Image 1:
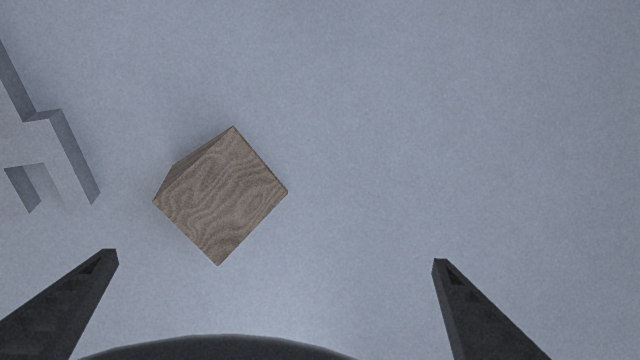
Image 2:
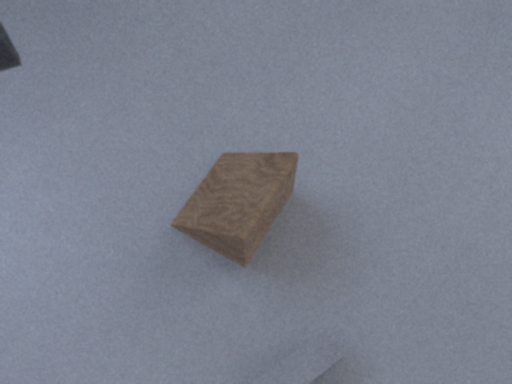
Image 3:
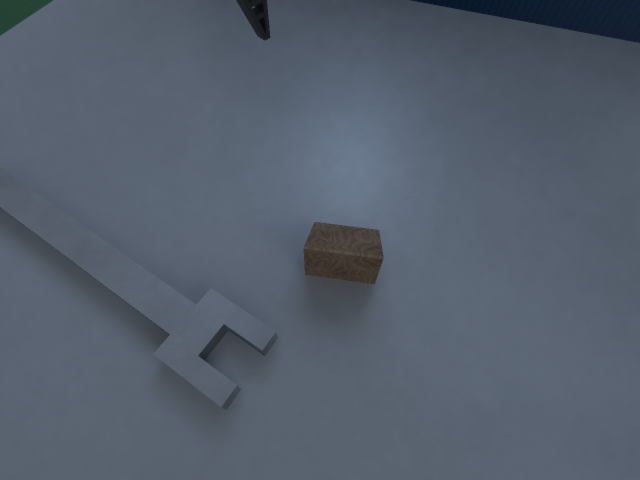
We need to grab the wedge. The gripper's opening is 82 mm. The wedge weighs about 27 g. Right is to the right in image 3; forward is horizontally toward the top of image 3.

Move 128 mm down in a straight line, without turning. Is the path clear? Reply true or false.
true
